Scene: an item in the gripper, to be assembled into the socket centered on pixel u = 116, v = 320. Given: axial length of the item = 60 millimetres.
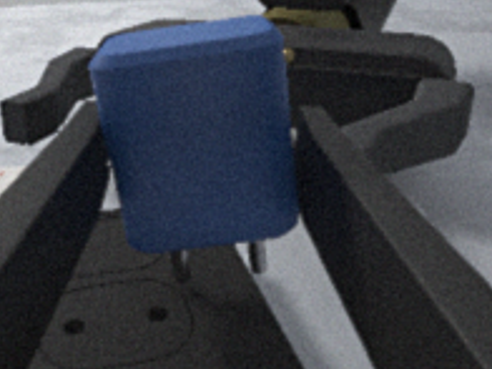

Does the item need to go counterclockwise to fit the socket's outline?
Yes
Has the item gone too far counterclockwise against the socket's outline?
No
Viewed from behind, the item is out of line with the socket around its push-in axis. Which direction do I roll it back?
Counterclockwise
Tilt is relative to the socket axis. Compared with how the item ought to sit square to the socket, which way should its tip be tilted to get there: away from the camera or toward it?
Away from the camera
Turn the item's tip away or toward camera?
away
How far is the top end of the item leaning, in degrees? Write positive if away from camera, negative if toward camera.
+1.5°
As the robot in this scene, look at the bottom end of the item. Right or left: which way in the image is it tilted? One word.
right
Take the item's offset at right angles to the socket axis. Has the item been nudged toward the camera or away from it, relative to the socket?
Away from it
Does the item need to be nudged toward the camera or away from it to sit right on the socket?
Toward it
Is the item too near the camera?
No
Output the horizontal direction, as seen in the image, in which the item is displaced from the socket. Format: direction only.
right
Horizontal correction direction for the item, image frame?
left
